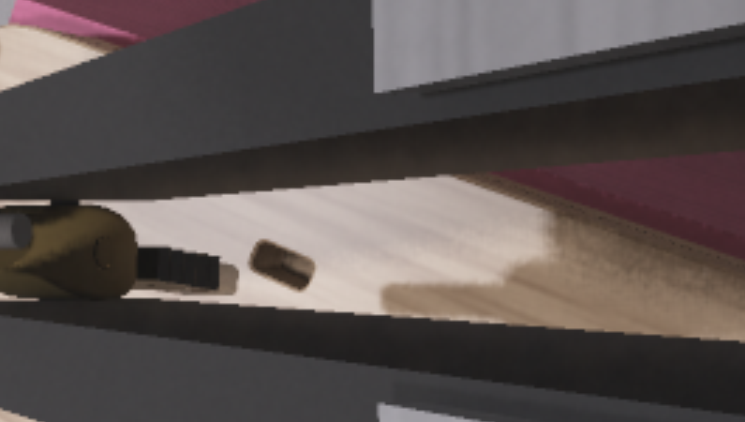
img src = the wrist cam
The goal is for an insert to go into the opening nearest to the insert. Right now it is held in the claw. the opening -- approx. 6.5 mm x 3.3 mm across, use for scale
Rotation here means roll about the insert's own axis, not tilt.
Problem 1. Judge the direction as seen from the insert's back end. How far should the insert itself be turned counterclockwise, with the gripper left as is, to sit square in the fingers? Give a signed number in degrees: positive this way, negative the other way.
0
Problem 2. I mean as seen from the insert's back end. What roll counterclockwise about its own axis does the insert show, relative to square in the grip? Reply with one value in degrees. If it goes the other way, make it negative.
0
